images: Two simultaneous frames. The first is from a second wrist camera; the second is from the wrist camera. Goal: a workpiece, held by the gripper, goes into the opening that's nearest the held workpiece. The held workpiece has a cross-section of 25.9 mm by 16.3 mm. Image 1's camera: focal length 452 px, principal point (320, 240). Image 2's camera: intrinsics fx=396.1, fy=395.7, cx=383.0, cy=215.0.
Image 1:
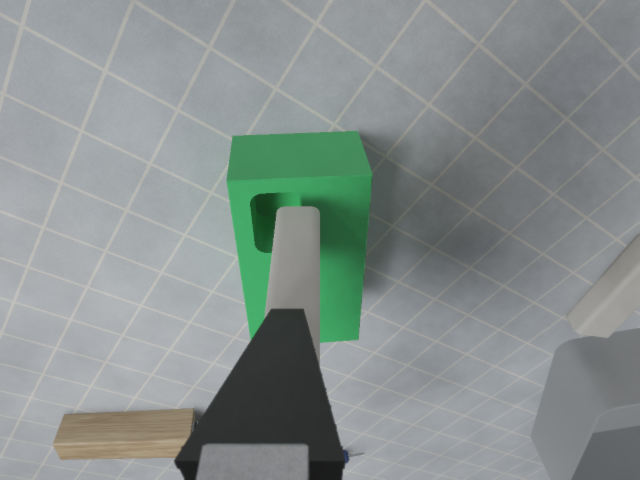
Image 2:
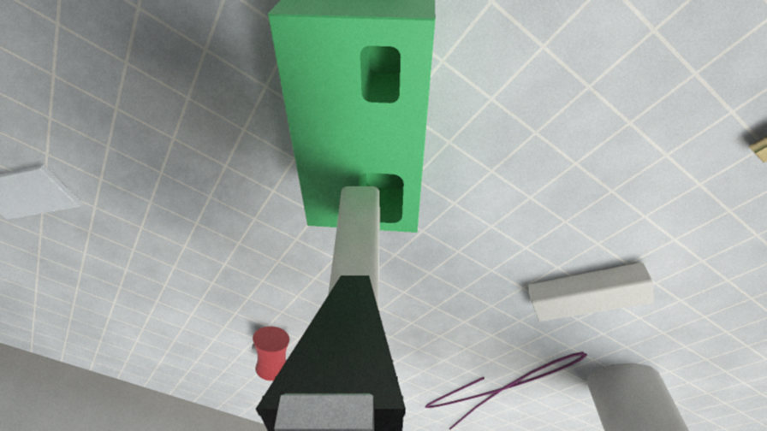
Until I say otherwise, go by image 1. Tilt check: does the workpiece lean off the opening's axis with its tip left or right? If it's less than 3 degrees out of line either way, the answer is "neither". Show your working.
Tip at (299, 232)
30 mm back along its center line: (296, 288)
If it were straight, that would be at (303, 286)
The difference has a component of 7.8 px left
At about 2.94 px/mm, that's 7.8 / 2.94 = 2.7 mm
Its back end leans asin(2.7 / 30) = 5° that way, so its tip points right
Final answer: right

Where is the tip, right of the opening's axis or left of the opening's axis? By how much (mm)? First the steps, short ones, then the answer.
Tip at (299, 232), opening at (277, 224)
Gap along the axis ≈ 6.5 mm
Pushed straight in, it lands at (298, 222)
Its miss has a component of 20.8 px right
Scale that way ≈ 2.5 px/mm
Offset = 20.8 / 2.5 = 8.3 mm
Final answer: 8.3 mm right

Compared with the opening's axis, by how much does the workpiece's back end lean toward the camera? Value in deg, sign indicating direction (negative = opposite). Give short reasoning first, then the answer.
Tip at (299, 232)
30 mm back along its center line: (296, 288)
If it were straight, that would be at (303, 286)
The difference has a component of 2.4 px away from the camera
At about 2.09 px/mm, that's 2.4 / 2.09 = 1.1 mm
Its back end leans asin(1.1 / 30) = 2° that way, so its tip points toward the camera
Final answer: -2

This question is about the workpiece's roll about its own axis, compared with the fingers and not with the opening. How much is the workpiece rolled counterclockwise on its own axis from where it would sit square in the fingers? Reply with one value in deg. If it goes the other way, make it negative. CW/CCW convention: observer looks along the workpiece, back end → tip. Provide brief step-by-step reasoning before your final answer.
Across its tip, its midline runs from (280, 232) to (318, 232)
Square in the fingers, that would run from (280, 232) to (318, 232)
So it's rolled about 0°
Final answer: 0
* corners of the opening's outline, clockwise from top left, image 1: (248, 194), (301, 191), (303, 250), (255, 253)
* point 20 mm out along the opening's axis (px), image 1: (278, 256)
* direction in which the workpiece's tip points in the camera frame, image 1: [0.00, -0.66, 0.75]
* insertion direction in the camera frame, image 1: [-0.09, -0.63, 0.77]
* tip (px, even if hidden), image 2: (361, 208)
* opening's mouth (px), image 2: (381, 199)
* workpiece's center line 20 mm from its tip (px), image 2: (359, 240)
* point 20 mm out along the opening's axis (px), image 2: (376, 230)
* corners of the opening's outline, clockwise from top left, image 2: (357, 172), (404, 174), (402, 223), (360, 221)
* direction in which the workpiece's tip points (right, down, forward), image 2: [0.00, -0.66, 0.75]
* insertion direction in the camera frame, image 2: [0.09, -0.68, 0.72]
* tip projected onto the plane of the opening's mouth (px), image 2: (363, 199)

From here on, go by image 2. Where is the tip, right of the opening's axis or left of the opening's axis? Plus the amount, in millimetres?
8.2 mm left

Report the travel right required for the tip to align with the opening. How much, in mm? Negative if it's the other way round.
8.2

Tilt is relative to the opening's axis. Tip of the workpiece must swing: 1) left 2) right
2

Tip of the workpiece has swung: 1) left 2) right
1
